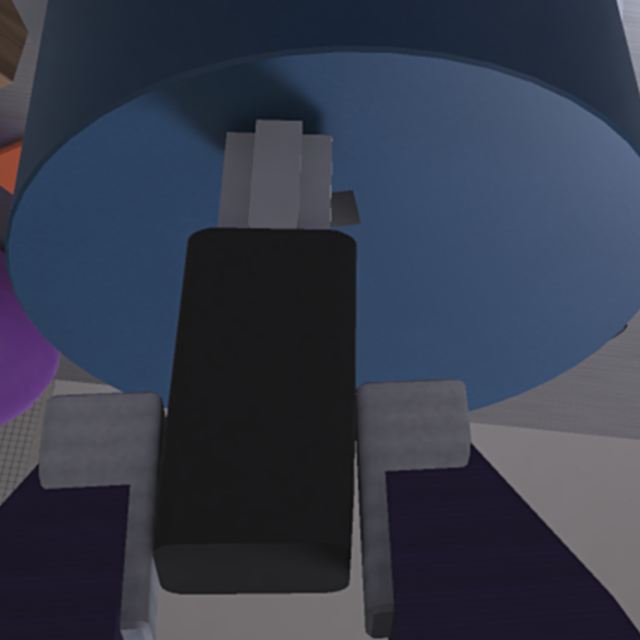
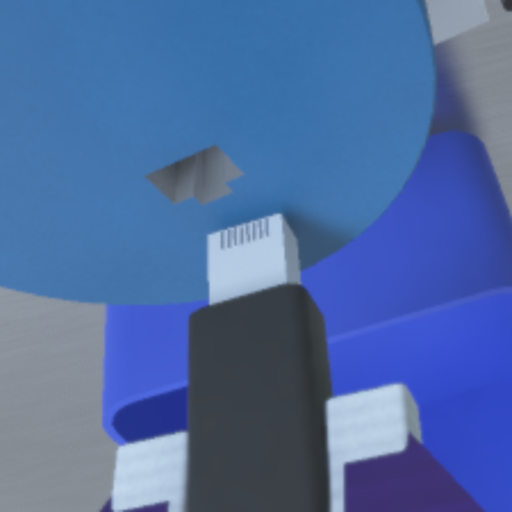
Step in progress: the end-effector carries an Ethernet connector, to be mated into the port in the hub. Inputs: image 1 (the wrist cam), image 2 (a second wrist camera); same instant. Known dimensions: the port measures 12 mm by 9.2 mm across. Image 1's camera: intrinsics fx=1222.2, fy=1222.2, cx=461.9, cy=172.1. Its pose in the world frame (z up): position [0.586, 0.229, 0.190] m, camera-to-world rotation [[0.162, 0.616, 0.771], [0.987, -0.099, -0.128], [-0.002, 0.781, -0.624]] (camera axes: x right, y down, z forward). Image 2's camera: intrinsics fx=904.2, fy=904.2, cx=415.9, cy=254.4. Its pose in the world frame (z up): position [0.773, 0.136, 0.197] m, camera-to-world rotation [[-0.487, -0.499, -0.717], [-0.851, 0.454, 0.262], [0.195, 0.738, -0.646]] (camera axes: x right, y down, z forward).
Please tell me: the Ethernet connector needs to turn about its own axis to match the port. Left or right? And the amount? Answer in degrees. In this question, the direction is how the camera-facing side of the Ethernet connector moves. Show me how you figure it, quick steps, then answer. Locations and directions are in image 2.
Across its tip, its midline runs from [217, 246] to [288, 225]
Matched to the port, that would run from [220, 250] to [285, 221]
So it's rolled about 10° right
Answer: Left, 10°
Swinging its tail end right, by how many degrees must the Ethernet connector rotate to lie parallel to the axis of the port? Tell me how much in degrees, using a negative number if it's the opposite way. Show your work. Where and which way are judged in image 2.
Tip at [252, 236]
30 mm back along its center line: [262, 408]
If it were straight, that would be at [252, 410]
The difference has a component of 10.0 px right
At about 7.74 px/mm, that's 10.0 / 7.74 = 1.3 mm
Its tail end leans asin(1.3 / 30) = 2° that way, so its tip points left
Answer: -2
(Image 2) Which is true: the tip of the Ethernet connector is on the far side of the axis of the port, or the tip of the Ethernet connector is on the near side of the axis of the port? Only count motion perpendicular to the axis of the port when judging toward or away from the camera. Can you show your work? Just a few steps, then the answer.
Image 2: tip at [252, 236], port at [194, 175]
Image 1: tip at [280, 151], port at [308, 213]
Let g be the gap along the axis, d the offset away from image 2's camera, and s the offset to the right in image 2
s ≈ 8.6 mm
In image 2 it looks 8.5 mm out along the axis: 0.72 g + 0.7 d - 0.03 s = 8.5
In image 1 it looks -7.0 mm out along the axis: 0.79 g - 0.55 d - 0.26 s = -7.0
Solving: g = 1.6 mm, d = 10.9 mm
Answer: Far side
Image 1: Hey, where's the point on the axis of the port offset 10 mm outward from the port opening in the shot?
[309, 280]
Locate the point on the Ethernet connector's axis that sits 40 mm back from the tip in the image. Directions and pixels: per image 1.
[259, 479]
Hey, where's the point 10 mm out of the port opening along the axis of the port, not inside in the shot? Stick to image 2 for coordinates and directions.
[191, 228]
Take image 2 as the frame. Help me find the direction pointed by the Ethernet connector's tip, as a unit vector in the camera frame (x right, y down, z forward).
[-0.16, -0.77, 0.62]
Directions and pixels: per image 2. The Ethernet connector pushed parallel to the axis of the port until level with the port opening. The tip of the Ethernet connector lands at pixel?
[252, 228]
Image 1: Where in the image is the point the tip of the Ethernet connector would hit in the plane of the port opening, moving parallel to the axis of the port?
[280, 141]
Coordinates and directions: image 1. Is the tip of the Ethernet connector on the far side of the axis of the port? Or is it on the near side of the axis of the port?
Near side
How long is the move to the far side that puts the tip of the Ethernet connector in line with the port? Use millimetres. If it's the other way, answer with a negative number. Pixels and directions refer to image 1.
13.6
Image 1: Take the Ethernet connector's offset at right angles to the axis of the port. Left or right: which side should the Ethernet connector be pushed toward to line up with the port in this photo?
right
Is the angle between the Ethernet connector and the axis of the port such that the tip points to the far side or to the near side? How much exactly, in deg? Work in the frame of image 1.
0°
